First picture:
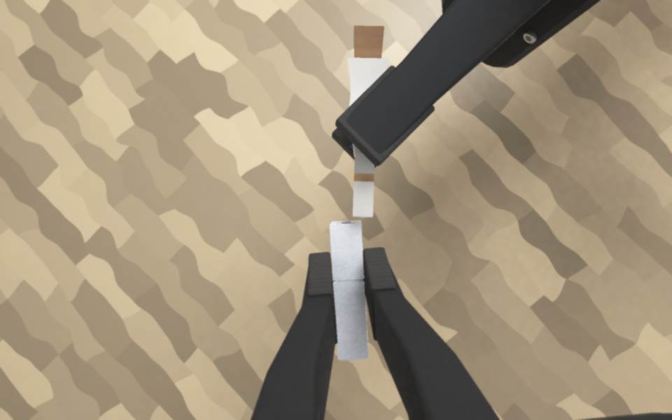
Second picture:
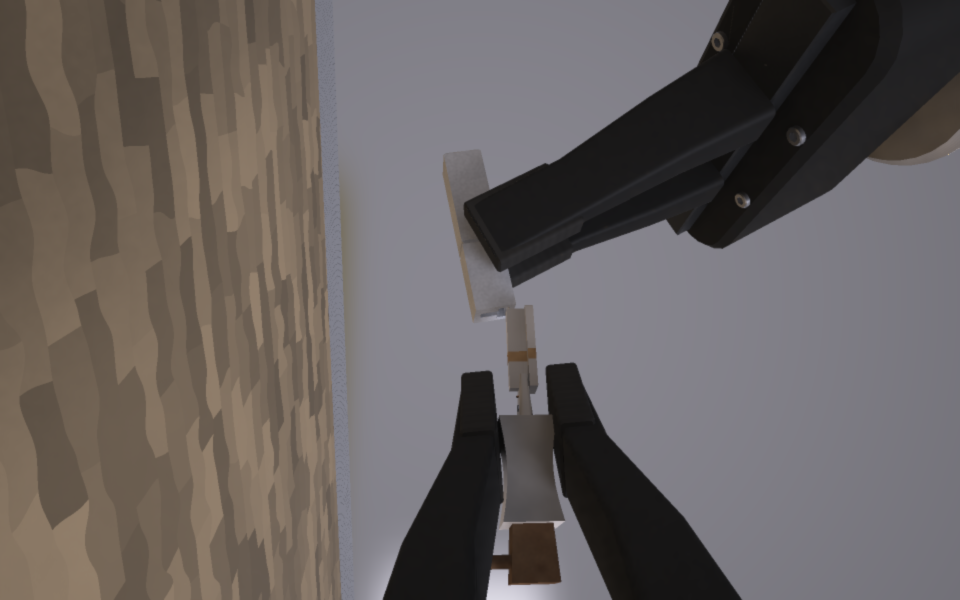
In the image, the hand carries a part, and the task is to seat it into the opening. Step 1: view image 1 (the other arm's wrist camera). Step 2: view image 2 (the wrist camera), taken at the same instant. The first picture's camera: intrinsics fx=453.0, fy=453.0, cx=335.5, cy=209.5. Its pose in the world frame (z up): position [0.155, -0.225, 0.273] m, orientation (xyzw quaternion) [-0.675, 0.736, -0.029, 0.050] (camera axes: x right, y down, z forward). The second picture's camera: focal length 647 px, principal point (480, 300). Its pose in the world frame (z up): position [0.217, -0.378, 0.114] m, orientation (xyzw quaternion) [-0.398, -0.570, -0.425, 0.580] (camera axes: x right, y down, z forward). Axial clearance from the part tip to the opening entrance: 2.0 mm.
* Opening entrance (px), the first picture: (345, 222)
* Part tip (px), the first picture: (362, 217)
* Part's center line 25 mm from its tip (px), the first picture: (365, 140)
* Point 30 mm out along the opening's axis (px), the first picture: (340, 130)
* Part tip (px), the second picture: (518, 310)
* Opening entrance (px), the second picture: (494, 314)
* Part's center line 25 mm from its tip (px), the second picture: (524, 410)
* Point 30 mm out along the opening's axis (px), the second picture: (519, 432)
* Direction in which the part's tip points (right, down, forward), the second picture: [-0.03, -0.90, 0.43]
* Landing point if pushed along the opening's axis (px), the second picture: (516, 302)
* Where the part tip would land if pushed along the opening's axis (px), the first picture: (362, 223)
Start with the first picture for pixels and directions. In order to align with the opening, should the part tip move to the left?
Yes
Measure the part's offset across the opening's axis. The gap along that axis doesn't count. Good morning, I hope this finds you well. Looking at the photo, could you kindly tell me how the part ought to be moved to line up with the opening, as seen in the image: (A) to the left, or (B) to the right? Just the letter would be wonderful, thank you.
A
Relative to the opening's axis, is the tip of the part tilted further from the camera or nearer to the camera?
Nearer
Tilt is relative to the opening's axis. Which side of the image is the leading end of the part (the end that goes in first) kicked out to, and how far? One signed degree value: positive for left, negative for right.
5°
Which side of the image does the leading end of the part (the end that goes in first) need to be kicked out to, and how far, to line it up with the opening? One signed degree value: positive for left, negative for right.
-5°
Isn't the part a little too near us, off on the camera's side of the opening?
Yes
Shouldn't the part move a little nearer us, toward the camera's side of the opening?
No
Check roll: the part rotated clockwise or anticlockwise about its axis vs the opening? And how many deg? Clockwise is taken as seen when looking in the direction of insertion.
2° anticlockwise
